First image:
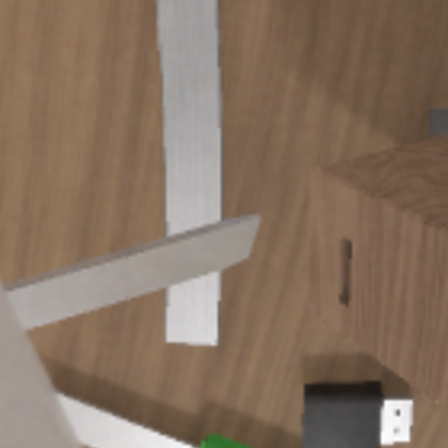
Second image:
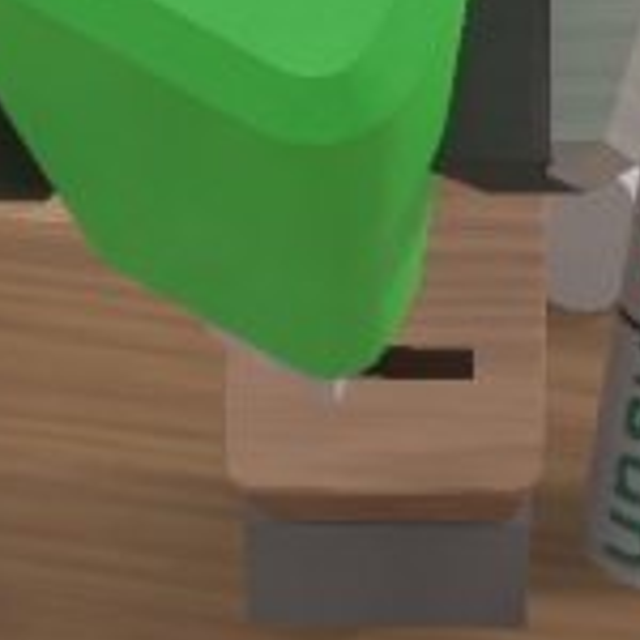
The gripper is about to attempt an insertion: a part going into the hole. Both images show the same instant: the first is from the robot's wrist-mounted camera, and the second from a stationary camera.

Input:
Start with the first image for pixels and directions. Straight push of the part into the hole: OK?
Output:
No. Turn the part 27.7° counterclockwise, as seen from its tail end. Shift the part 12 mm down in the image and 2 mm away from the camera. Then guide it straight in.

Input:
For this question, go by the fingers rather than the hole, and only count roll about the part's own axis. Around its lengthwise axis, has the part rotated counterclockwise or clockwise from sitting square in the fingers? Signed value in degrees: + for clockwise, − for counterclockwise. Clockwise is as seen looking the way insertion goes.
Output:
26.8
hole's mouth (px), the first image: (345,272)
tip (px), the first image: (253,235)
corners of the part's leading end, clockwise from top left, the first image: (259,213), (261,216), (248,257), (246,254)
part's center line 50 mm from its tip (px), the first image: (28,303)
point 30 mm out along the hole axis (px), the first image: (230,307)
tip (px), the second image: (281,372)
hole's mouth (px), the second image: (402,362)
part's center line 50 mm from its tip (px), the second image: (260,287)
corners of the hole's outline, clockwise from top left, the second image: (332,345), (473,347), (472,379), (332,377)
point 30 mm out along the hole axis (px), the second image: (400,319)
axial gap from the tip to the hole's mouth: 21 mm
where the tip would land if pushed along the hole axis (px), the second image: (293,398)
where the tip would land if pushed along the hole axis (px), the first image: (335,213)

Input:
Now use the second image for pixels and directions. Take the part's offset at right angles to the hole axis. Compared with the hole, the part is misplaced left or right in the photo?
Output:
Left

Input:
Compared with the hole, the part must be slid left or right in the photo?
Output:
Right

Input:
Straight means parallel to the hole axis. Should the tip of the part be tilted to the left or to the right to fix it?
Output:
The tip should be tilted to the right.

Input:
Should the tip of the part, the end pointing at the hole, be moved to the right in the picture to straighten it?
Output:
Yes
